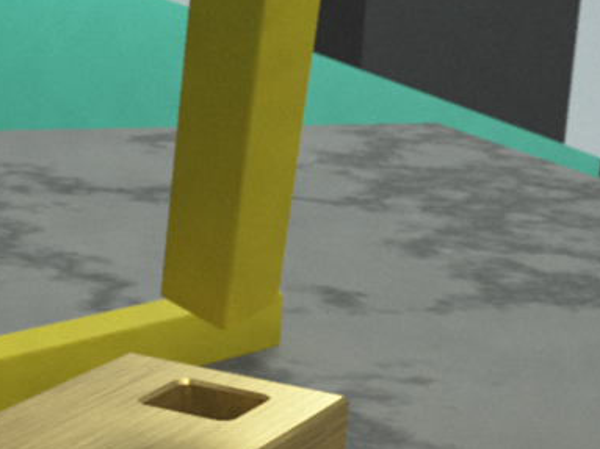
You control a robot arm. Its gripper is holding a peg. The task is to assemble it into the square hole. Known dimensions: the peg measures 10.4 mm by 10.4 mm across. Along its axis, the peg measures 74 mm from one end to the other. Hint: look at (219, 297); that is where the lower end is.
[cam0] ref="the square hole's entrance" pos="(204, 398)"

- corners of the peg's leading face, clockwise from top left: (157, 294), (215, 264), (280, 299), (223, 331)
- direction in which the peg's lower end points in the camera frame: [-0.05, 0.83, 0.56]
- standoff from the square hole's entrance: 11.9 mm
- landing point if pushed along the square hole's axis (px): (213, 392)

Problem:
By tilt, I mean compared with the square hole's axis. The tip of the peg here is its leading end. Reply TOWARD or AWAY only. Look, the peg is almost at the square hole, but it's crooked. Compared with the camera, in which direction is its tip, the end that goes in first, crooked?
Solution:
AWAY

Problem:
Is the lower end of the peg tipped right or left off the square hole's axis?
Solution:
left

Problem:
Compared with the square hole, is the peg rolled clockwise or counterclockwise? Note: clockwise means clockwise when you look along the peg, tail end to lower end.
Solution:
clockwise

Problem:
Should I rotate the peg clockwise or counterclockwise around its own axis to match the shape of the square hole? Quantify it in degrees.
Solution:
counterclockwise, 13°

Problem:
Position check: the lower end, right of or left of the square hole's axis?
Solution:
right

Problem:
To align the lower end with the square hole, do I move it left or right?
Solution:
left

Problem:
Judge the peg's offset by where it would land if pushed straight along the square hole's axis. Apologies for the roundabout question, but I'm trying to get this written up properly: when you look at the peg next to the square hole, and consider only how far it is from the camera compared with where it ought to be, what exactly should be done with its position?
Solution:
Move it closer to the camera

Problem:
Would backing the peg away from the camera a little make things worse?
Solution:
Yes
